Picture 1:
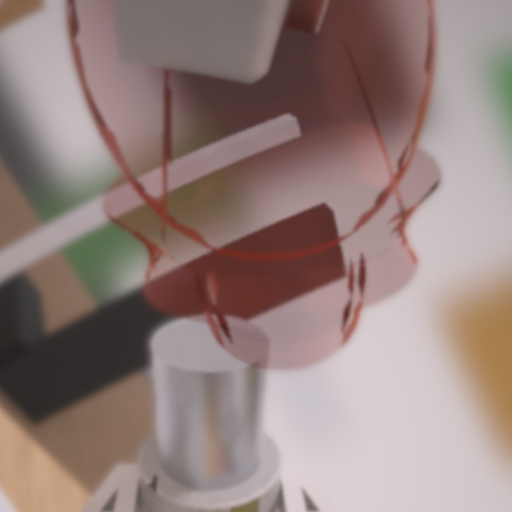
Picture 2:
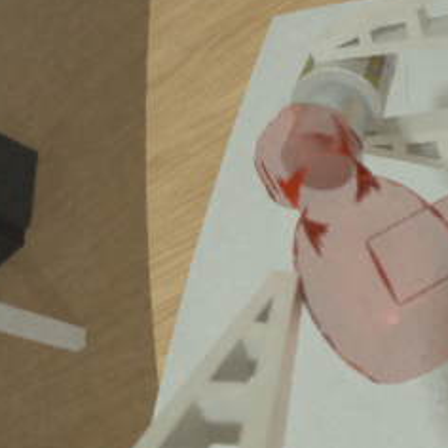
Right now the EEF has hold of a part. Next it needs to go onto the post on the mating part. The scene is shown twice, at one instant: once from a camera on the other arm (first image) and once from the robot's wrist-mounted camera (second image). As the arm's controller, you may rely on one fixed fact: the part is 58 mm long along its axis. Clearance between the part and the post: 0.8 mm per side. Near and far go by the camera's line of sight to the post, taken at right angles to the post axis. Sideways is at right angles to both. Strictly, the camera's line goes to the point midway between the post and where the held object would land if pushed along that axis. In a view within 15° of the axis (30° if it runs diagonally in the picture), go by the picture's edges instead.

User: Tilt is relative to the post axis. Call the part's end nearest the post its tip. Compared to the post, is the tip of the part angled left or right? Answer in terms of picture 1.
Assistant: Right.
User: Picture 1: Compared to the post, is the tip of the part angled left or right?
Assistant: Right.
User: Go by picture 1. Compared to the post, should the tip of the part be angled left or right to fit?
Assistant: Left.
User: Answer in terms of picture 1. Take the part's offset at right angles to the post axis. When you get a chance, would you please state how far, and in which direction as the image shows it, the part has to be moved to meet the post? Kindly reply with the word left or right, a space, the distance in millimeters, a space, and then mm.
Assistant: left 10.9 mm
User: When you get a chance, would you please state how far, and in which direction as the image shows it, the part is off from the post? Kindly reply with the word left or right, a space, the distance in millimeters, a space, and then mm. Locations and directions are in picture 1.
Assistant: right 10.9 mm
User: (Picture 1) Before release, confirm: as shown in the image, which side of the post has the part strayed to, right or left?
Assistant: Right
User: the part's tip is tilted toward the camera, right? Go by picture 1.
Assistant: no
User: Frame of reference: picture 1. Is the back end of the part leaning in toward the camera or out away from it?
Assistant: toward
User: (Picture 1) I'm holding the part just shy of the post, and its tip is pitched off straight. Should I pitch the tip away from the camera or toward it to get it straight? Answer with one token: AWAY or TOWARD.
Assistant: TOWARD
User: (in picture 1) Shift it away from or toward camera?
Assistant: Away
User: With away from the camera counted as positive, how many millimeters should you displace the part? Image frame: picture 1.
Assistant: 1.1 mm
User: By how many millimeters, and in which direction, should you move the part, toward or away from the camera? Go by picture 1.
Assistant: 1.1 mm away from the camera
